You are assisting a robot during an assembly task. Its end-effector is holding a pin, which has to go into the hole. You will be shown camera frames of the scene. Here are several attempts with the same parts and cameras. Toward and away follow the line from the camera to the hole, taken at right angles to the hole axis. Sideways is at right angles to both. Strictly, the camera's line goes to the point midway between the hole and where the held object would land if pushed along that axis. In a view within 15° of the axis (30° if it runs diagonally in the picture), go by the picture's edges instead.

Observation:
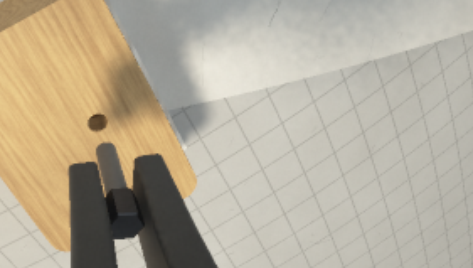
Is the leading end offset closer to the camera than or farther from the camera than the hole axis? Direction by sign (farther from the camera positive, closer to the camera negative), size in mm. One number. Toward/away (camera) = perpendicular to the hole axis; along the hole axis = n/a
0.1

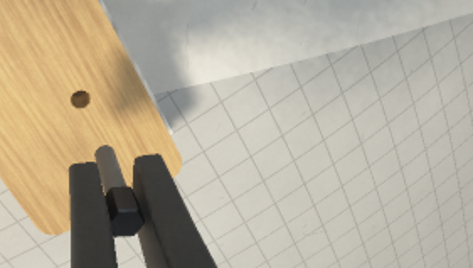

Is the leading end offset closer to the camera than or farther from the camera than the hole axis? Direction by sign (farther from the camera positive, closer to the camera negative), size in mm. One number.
8.8

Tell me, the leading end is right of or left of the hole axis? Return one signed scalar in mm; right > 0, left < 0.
2.2

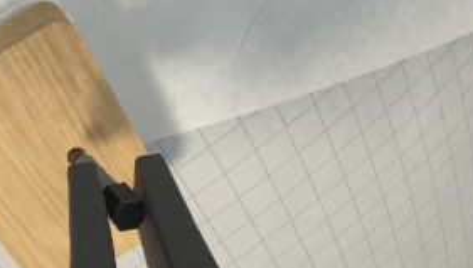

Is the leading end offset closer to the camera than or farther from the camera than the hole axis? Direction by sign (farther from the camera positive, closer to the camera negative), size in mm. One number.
-3.2

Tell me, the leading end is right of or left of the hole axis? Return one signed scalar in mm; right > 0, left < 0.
1.2

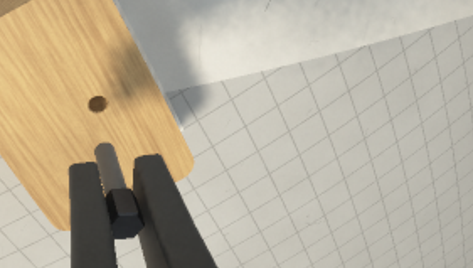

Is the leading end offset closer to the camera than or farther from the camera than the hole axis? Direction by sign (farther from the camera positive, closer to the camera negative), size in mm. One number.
2.1

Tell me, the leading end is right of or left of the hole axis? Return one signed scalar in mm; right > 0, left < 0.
-2.0

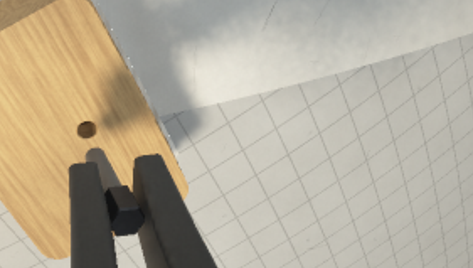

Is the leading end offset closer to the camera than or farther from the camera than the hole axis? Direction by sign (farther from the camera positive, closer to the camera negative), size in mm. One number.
1.4

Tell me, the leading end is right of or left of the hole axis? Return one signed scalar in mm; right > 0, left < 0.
0.2

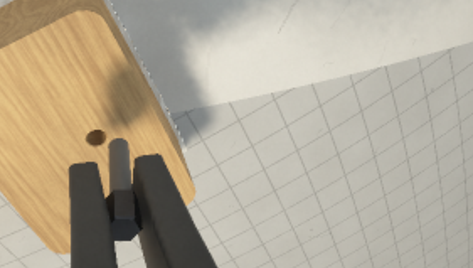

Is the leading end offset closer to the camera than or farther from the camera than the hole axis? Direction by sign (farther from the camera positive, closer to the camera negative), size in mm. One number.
-3.2

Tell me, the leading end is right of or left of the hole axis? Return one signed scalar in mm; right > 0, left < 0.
5.8

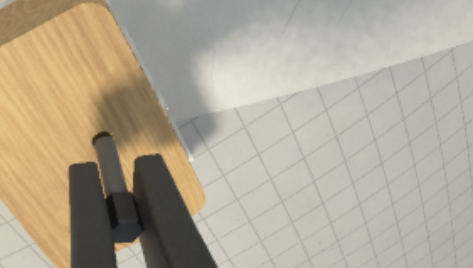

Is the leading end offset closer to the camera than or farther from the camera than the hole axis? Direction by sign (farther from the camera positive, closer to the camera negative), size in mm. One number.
-1.3

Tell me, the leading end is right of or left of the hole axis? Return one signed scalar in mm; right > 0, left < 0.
0.3

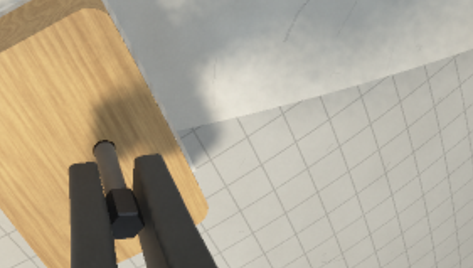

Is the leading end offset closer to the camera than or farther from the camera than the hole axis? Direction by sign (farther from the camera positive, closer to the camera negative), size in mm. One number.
0.0

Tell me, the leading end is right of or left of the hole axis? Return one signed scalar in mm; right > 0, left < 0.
0.0
